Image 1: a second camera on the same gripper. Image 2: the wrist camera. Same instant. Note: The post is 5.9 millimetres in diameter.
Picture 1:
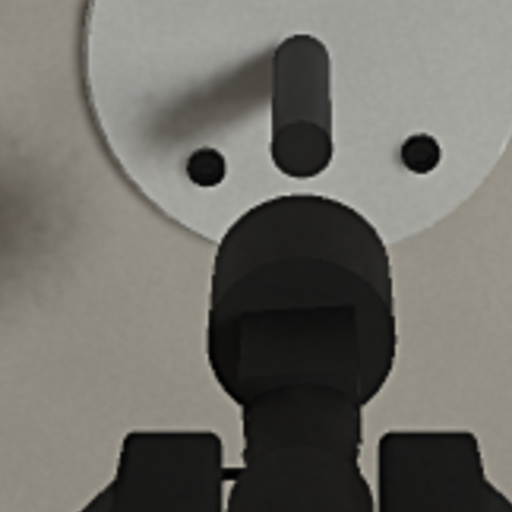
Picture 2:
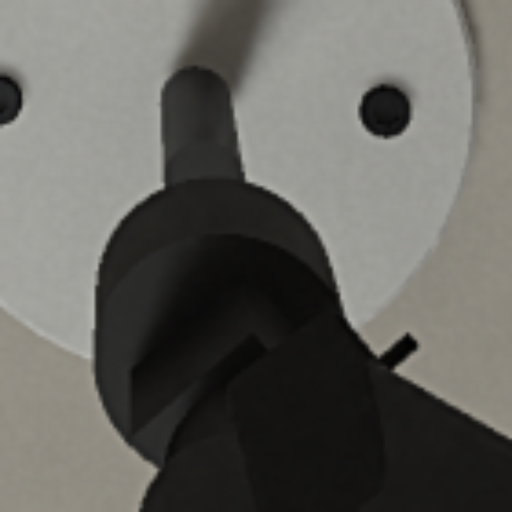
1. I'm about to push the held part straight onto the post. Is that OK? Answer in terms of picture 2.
Yes. It's lined up and straight, so slide it straight on.
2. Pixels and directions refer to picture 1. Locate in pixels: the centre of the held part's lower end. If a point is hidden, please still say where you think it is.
[301, 274]
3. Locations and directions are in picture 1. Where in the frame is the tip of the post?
[301, 149]
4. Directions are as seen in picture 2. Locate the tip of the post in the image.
[204, 180]
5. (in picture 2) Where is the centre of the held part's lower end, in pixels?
[214, 292]
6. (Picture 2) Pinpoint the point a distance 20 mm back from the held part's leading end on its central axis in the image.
[227, 404]
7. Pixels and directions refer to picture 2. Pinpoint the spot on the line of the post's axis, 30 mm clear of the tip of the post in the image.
[217, 307]
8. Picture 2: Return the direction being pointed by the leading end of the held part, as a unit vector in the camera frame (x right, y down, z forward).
[0.08, -0.10, 0.99]
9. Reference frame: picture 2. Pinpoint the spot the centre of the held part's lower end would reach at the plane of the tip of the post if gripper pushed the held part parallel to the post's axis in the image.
[202, 178]
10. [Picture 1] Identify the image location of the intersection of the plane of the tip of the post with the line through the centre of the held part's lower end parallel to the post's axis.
[301, 151]
